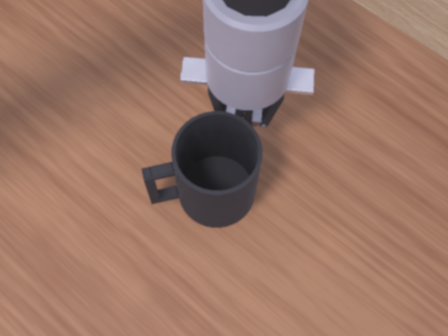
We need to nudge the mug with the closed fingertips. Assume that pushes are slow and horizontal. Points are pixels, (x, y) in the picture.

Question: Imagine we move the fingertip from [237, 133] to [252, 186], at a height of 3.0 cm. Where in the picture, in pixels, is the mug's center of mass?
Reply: [210, 176]

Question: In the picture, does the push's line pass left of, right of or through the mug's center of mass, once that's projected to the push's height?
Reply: Right of it

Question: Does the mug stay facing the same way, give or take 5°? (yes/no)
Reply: no
